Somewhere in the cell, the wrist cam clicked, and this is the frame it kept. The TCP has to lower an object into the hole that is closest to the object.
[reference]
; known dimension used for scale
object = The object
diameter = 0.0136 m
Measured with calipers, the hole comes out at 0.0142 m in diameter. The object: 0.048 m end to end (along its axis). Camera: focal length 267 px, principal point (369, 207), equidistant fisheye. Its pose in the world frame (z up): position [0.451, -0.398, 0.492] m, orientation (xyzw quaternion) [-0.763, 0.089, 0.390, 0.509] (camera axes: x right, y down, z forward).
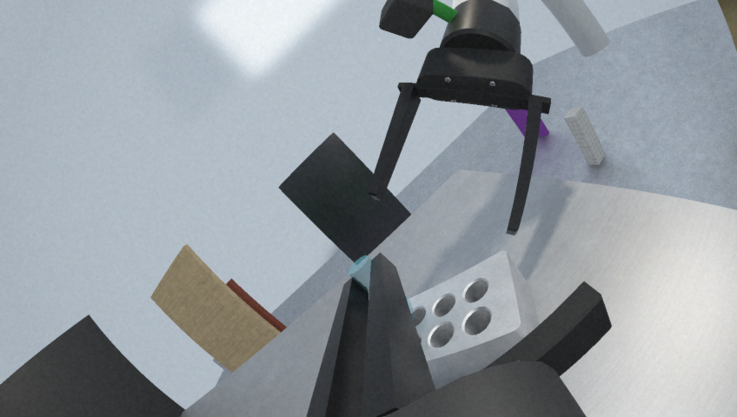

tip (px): (412, 318)
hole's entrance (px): (415, 317)
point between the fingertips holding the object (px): (369, 274)
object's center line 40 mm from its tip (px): (367, 274)
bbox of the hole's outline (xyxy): [405, 307, 424, 327]
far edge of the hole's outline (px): (410, 312)
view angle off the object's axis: 55°
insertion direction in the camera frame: [0.68, 0.71, 0.18]
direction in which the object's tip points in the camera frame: [0.65, 0.74, 0.19]

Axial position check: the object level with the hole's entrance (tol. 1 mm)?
yes
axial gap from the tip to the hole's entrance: 0 mm
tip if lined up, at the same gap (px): (414, 316)
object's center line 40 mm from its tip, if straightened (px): (365, 276)
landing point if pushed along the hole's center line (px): (412, 319)

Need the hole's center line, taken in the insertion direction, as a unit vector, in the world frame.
[0.00, 0.00, -1.00]

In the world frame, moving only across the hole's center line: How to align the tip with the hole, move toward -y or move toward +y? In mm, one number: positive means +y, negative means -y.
1

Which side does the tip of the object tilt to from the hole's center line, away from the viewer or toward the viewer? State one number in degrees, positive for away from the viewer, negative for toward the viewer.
1

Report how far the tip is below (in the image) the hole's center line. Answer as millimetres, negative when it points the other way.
2

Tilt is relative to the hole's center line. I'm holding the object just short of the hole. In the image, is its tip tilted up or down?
Down
